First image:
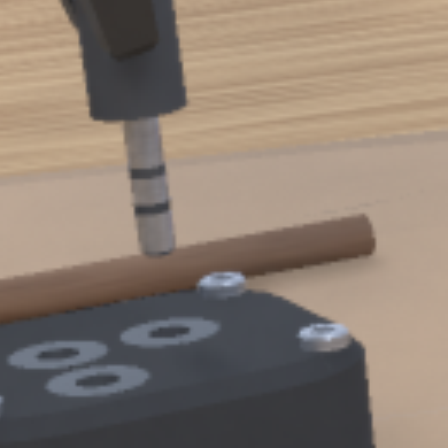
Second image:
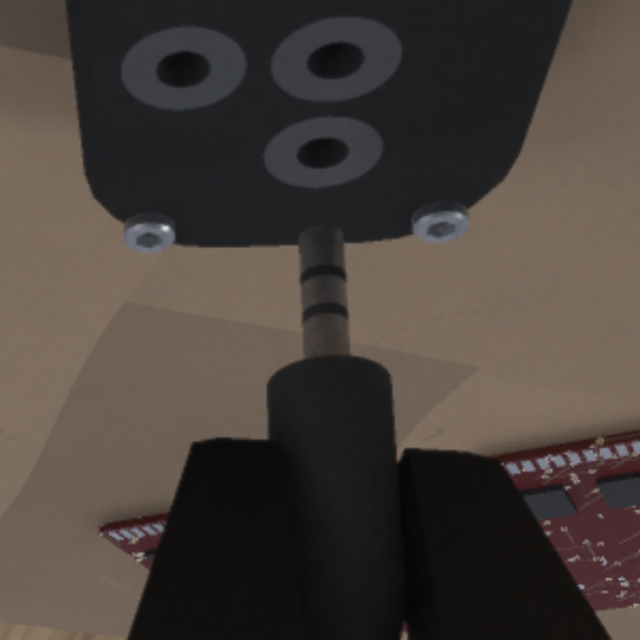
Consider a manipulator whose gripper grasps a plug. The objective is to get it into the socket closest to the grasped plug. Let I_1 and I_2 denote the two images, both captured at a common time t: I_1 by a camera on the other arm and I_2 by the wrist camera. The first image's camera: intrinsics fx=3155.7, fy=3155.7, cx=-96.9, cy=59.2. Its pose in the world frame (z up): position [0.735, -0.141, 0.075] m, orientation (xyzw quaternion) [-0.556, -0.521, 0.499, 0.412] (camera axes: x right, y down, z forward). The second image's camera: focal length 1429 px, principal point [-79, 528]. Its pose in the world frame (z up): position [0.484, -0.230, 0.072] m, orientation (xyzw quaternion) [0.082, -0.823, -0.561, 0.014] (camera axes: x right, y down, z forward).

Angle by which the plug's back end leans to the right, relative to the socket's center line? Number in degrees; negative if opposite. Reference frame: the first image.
-1

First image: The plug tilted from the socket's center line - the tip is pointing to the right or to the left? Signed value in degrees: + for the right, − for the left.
1

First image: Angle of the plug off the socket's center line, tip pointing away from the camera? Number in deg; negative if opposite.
0

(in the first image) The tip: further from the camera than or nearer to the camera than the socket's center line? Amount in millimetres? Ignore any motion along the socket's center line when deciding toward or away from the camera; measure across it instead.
1 mm nearer
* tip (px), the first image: [158, 253]
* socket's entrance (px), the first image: [169, 332]
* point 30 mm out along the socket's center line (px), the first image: [133, 24]
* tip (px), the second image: [320, 232]
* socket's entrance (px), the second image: [322, 152]
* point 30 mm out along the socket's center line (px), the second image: [336, 485]
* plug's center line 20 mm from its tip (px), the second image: [331, 455]
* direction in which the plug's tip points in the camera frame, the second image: [0.07, -0.92, 0.39]
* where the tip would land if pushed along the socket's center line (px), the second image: [317, 150]
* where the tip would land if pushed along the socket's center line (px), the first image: [168, 334]
